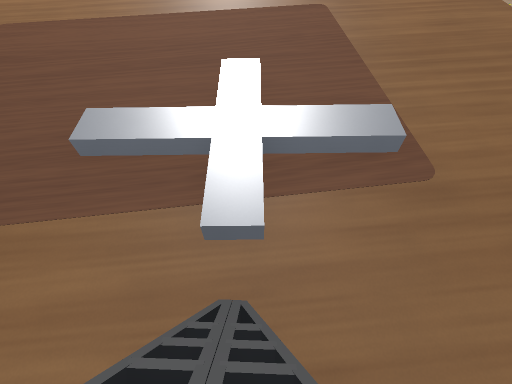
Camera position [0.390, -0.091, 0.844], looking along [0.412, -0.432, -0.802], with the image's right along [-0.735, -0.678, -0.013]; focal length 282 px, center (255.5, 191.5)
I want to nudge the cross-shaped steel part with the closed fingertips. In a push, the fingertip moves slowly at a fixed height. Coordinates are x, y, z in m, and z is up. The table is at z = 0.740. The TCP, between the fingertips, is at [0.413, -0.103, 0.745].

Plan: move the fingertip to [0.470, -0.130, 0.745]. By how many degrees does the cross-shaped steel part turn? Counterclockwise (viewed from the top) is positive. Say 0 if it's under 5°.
-16

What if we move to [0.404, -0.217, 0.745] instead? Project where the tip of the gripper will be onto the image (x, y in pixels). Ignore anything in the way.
[410, 144]

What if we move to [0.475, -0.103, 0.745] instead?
[130, 206]

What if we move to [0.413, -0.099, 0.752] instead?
[221, 315]

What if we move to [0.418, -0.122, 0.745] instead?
[259, 262]

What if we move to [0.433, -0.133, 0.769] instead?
[248, 183]
